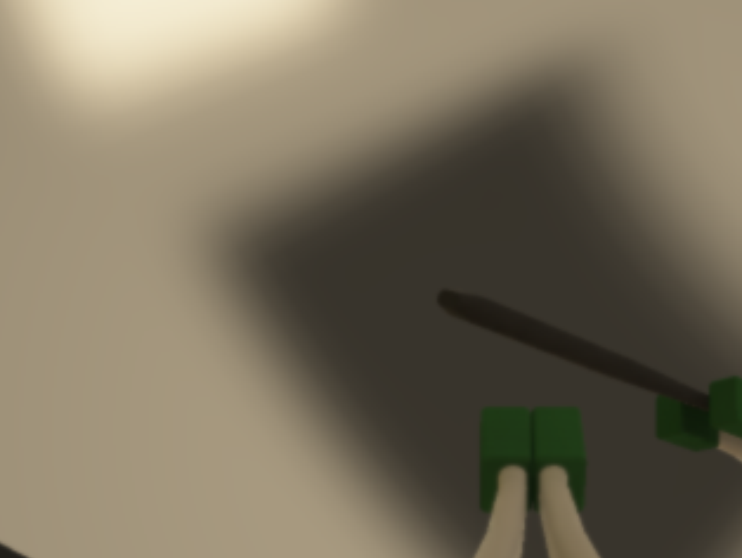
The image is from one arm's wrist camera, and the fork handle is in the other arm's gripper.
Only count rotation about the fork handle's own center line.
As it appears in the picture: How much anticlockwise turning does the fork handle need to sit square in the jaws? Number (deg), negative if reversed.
26
